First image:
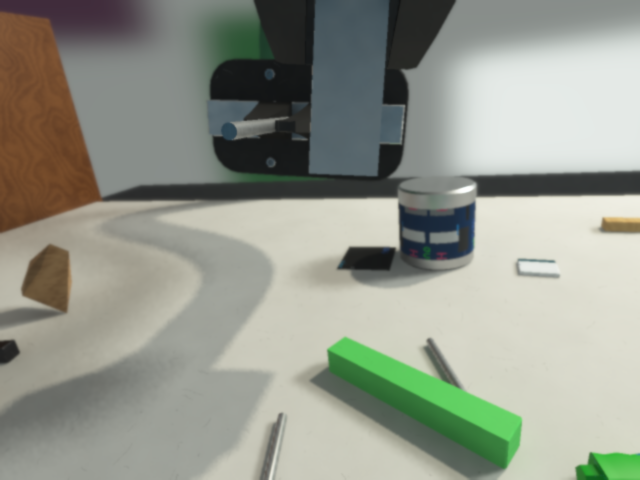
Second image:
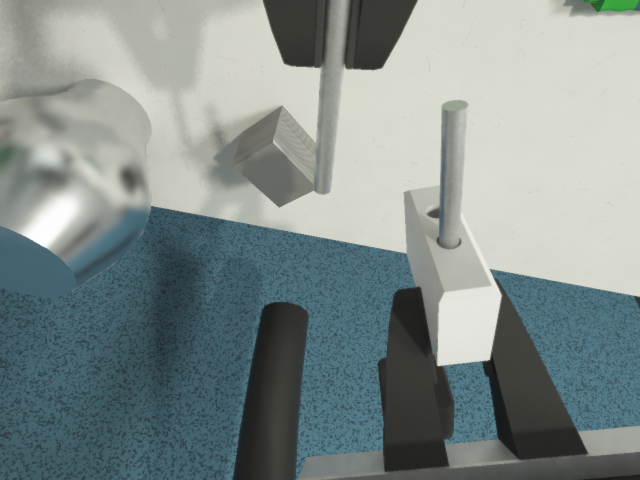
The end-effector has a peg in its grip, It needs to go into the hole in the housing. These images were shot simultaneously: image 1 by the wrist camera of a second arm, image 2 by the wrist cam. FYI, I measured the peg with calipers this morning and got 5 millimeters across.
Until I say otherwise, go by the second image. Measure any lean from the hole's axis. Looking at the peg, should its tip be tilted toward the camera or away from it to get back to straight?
toward
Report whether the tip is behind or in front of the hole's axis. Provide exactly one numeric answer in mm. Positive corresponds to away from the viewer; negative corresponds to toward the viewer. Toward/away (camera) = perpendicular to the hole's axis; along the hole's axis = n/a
1.6
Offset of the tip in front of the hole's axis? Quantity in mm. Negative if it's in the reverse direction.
-1.6
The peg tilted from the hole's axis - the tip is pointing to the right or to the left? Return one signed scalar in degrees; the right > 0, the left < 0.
-14
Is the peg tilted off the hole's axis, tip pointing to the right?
No
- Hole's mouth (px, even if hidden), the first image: [336, 118]
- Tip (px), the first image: [229, 131]
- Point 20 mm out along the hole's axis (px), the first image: [332, 124]
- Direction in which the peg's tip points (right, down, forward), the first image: [-0.21, 0.31, -0.93]
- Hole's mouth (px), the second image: [436, 211]
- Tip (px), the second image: [322, 188]
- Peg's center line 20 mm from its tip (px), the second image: [327, 125]
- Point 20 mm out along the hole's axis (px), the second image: [438, 148]
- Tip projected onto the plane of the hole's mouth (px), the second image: [328, 219]
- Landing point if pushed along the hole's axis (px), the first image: [220, 128]
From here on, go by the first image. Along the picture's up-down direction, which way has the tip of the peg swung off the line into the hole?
Downward
